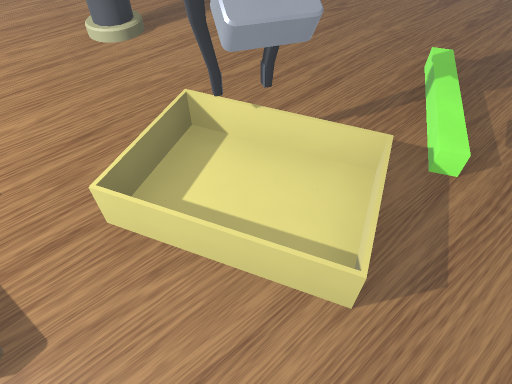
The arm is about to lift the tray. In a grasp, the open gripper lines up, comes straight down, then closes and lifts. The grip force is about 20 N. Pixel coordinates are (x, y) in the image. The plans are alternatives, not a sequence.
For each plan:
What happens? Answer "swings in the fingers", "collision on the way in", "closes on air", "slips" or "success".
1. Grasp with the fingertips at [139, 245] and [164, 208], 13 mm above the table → success
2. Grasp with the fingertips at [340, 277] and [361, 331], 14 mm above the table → success
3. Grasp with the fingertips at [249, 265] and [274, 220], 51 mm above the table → closes on air
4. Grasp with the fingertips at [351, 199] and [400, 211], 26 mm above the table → success
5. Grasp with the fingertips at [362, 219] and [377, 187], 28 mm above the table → collision on the way in
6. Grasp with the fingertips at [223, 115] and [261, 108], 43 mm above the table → collision on the way in
